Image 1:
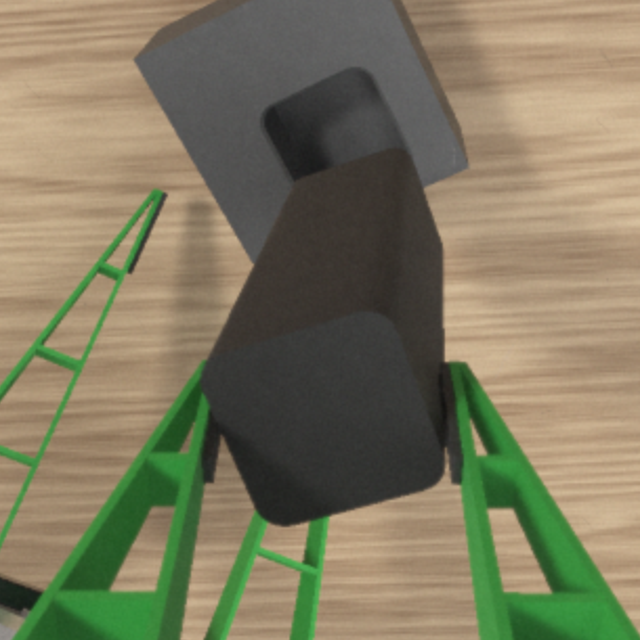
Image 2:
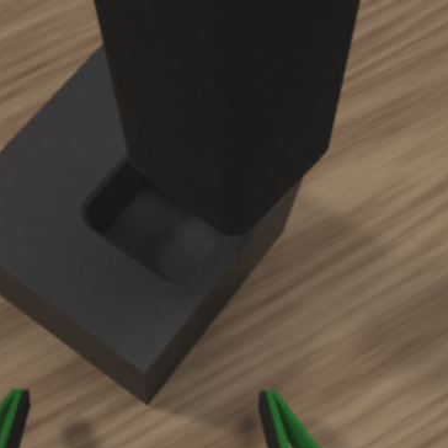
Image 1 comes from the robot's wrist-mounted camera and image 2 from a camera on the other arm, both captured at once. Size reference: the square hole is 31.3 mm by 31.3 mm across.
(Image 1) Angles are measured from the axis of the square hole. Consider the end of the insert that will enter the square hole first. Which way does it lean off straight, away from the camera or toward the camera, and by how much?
Away from the camera, 5.4°
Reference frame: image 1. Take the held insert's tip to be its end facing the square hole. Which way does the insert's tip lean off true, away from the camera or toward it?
Away
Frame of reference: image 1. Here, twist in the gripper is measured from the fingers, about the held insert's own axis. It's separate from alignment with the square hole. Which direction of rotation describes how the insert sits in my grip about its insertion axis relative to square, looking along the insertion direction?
Counterclockwise
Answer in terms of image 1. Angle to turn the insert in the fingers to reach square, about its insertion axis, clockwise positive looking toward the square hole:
+20.4°
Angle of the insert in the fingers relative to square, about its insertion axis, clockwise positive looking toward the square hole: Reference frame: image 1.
-20.4°
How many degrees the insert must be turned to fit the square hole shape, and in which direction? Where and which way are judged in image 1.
6.0° counterclockwise
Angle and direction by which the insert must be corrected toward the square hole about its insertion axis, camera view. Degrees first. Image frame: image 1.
6.0° counterclockwise
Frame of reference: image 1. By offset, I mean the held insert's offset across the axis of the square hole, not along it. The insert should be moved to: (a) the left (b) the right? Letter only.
a
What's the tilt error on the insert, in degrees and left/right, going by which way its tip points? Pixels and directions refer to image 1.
3.3° right
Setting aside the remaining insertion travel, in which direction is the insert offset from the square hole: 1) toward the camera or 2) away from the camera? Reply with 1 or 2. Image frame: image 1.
2
